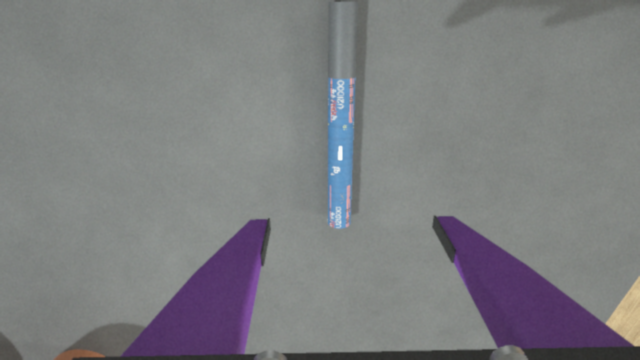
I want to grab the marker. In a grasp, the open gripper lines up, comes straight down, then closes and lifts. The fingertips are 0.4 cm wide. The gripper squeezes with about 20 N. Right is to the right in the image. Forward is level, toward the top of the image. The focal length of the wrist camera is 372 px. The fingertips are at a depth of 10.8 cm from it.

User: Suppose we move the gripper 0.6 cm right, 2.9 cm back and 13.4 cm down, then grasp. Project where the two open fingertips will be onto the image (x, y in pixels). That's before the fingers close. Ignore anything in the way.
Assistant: [304, 153] and [376, 152]

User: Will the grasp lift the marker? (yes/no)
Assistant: yes

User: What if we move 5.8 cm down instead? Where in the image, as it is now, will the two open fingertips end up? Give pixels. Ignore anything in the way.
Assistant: [284, 153] and [393, 151]

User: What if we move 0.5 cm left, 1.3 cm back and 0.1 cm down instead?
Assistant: [258, 258] and [411, 255]

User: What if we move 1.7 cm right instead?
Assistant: [329, 223] and [490, 220]

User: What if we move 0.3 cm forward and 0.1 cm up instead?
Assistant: [269, 217] and [434, 214]

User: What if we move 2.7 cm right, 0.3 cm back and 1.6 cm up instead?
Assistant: [371, 265] and [555, 262]

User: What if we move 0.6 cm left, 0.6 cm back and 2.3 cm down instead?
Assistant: [260, 205] and [394, 203]

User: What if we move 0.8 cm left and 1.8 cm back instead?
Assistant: [248, 273] and [400, 270]

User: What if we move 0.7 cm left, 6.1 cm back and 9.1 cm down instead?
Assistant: [280, 231] and [361, 229]
